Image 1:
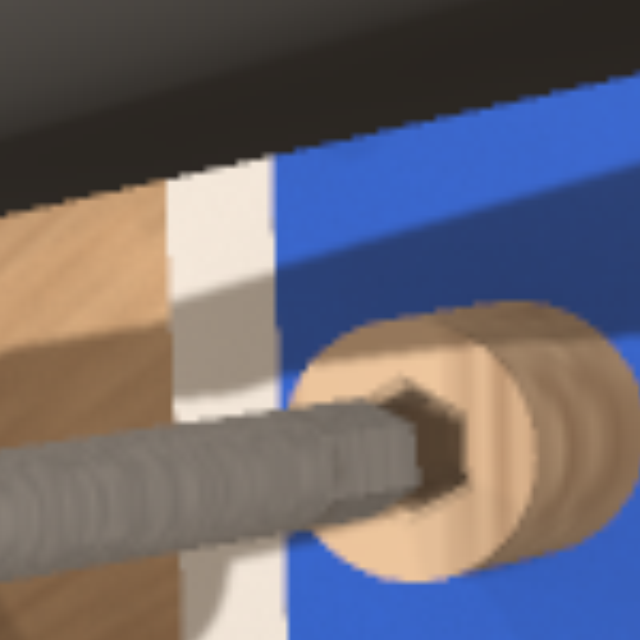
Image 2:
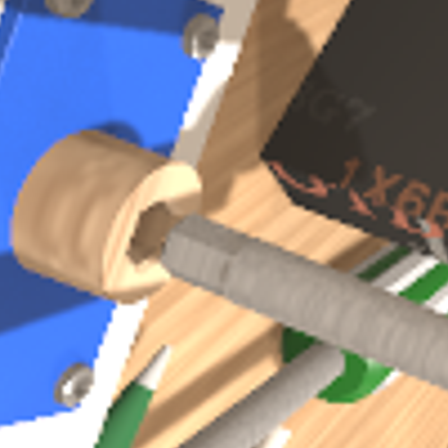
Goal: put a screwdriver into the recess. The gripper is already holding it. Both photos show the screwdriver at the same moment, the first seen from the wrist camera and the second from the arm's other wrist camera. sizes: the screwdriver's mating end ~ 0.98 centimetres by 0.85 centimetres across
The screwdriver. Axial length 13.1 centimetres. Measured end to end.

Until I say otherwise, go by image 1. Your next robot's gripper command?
Roll the screwdriver 5.9° clockwise, as seen from its rear end. Then push it straight in.
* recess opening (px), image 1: x=402, y=451
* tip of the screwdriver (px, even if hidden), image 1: x=371, y=457
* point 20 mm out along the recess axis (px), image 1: x=221, y=488
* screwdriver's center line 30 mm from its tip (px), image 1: x=84, y=502
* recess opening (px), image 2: x=155, y=234
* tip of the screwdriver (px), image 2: x=178, y=242
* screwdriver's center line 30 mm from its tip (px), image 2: x=378, y=324
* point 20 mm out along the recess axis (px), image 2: x=289, y=285
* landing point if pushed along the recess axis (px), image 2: x=155, y=234
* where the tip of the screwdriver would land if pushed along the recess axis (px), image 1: x=400, y=451
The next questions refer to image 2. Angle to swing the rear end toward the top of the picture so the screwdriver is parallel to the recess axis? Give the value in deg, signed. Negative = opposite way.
1.4
